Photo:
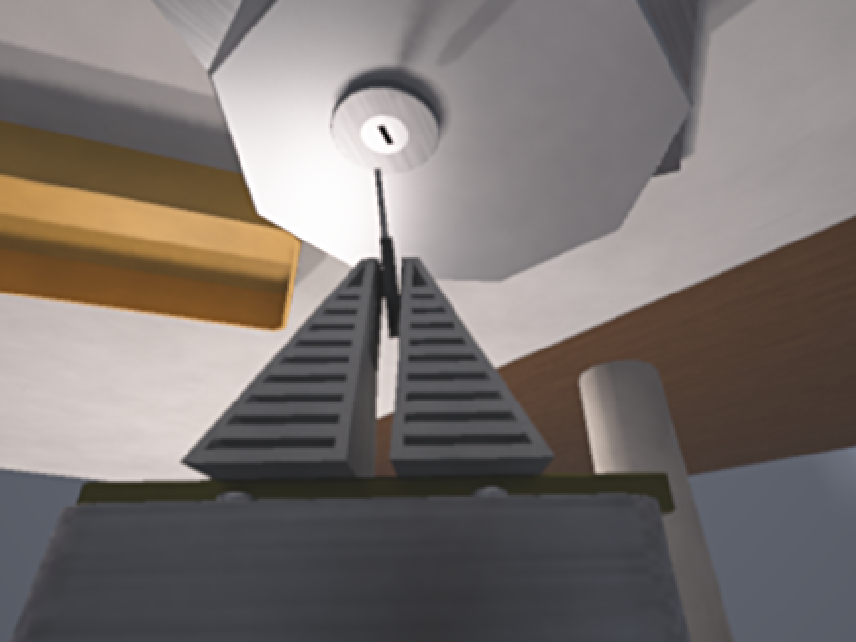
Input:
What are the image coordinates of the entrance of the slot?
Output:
(385, 135)

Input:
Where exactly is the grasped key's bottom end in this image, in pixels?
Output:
(377, 170)

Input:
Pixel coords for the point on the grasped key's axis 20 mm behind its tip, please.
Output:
(383, 226)

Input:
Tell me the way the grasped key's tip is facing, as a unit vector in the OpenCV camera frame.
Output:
[-0.16, -0.78, 0.60]

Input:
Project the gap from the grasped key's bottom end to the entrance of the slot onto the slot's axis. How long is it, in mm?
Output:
12.9 mm

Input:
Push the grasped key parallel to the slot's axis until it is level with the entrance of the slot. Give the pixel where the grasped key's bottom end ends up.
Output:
(380, 138)

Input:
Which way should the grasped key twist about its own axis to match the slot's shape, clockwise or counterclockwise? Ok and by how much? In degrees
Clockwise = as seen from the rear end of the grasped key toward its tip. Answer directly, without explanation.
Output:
21° counterclockwise

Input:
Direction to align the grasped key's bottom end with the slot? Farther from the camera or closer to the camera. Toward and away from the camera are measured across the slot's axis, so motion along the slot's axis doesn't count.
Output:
Closer

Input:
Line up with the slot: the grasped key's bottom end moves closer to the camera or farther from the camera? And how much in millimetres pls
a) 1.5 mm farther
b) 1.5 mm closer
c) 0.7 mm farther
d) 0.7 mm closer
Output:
b

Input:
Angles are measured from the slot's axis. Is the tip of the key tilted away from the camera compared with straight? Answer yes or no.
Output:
yes

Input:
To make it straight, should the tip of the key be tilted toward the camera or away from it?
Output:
The tip should be tilted 3° toward the camera.

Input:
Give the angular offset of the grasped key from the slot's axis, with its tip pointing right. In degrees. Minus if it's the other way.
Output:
-8

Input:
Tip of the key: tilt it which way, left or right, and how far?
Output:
8° to the right

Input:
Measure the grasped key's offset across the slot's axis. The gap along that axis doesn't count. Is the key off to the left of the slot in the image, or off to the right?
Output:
It's off to the left.
